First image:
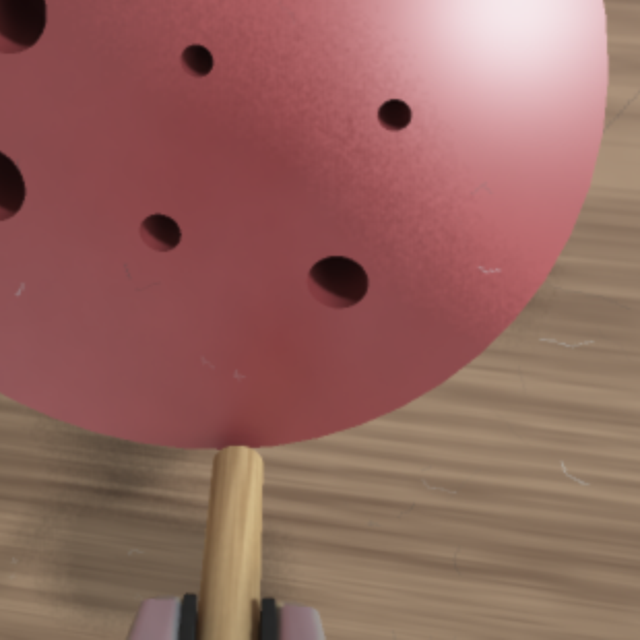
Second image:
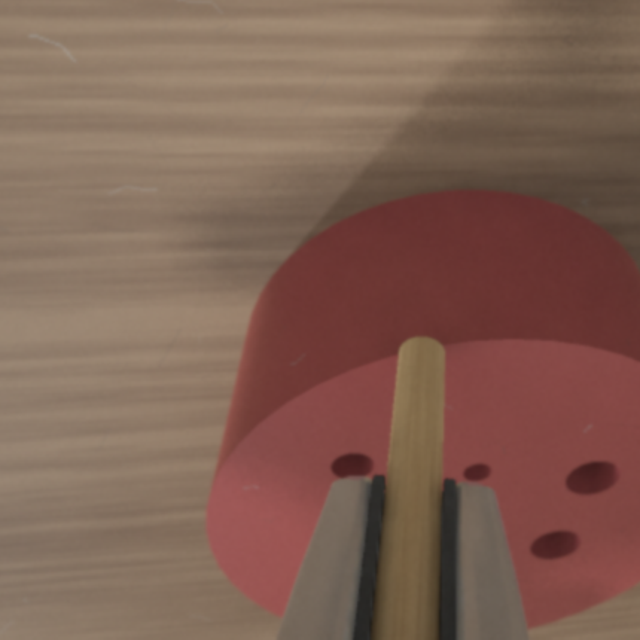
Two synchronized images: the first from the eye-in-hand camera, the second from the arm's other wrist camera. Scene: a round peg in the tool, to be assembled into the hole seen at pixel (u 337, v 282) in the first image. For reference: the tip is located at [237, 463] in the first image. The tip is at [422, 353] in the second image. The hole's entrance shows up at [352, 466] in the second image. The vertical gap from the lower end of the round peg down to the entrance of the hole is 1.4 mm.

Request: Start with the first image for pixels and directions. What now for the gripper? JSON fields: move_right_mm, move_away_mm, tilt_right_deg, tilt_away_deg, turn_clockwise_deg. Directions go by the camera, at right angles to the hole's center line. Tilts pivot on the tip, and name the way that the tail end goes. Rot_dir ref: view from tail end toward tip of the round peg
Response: {"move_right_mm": 8.0, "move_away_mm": -25.7, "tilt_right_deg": -6, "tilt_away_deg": -2, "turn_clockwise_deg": 0}
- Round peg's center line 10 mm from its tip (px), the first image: [232, 544]
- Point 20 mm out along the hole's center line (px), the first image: [330, 425]
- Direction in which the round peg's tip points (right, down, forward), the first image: [0.01, -0.42, 0.91]
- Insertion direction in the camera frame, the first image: [0.12, -0.37, 0.92]
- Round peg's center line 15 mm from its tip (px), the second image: [415, 469]
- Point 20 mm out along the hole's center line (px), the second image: [346, 636]
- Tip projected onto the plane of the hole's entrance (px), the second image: [421, 344]
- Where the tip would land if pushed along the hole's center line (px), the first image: [239, 454]
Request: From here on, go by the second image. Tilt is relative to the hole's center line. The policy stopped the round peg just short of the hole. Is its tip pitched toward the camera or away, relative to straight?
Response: Its tip is pitched away from the camera.
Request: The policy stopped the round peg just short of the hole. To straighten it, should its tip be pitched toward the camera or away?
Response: Its tip should be pitched toward the camera.
